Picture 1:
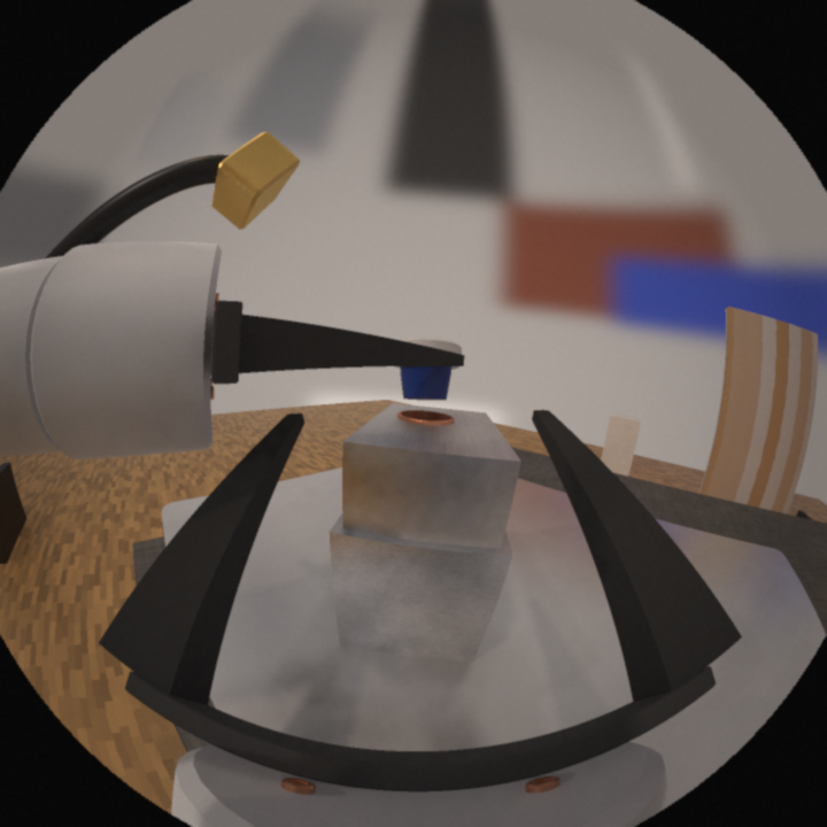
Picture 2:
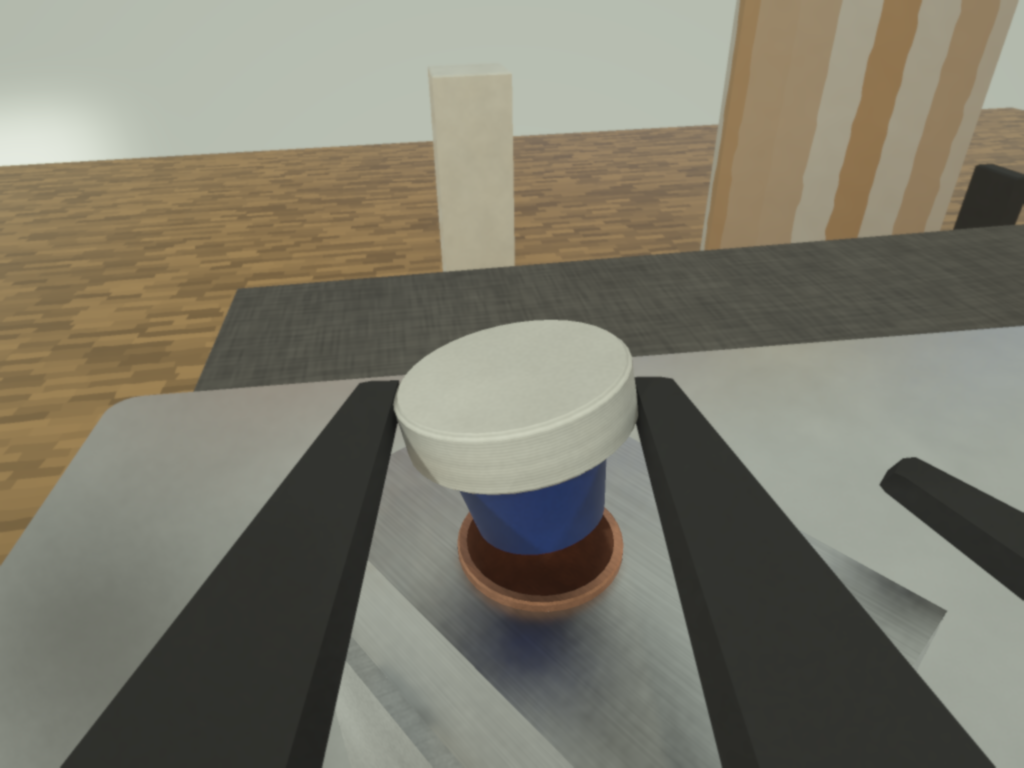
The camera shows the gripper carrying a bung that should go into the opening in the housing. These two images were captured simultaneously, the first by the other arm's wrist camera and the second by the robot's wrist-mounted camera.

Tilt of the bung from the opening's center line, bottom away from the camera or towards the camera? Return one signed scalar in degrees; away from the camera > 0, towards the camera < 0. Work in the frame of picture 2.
-4
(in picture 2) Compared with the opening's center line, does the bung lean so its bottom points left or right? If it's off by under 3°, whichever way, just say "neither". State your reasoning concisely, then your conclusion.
Bottom at x=540, y=508
30 mm back along its center line: x=511, y=375
If it were straight, that would be at x=541, y=379
The difference has a component of 30.9 px left
At about 5.75 px/mm, that's 30.9 / 5.75 = 5.4 mm
Its rear end leans asin(5.4 / 30) = 10° that way, so its bottom points right
Answer: right
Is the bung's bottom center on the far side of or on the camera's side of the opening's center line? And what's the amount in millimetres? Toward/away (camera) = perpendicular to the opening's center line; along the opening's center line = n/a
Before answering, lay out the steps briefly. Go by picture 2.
Picture 2: bottom at x=540, y=508, opening at x=539, y=536
Picture 1: bottom at x=424, y=399, opening at x=426, y=415
Let g be the gap along the axis, d the offset away from picture 2's camera, and s the offset to the right in picture 2
s ≈ 0.0 mm
In picture 2 it looks 5.3 mm out along the axis: 0.7 g + 0.71 d = 5.3
In picture 1 it looks 9.3 mm out along the axis: 0.98 g + 0.12 d - 0.14 s = 9.3
Solving: g = 9.8 mm, d = -2.2 mm
Answer: camera's side, 2.2 mm
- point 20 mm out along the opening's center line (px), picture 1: x=429, y=381
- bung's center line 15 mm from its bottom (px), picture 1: x=425, y=373
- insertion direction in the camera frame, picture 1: [-0.08, 0.98, 0.18]
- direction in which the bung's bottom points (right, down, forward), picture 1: [-0.03, 1.00, 0.00]
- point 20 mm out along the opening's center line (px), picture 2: x=540, y=461
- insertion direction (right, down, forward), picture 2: [0.02, 0.84, 0.54]
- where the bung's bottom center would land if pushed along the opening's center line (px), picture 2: x=539, y=543
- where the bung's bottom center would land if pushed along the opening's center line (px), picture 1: x=423, y=415
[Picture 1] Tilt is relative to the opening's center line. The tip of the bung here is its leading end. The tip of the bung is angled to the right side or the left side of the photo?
It is angled to the right side.
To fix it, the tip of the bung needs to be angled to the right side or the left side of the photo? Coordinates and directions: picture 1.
It needs to be angled to the left side.
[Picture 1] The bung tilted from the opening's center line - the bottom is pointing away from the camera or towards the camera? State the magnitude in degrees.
towards, 10°
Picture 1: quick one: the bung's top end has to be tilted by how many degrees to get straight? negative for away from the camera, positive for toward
+10°
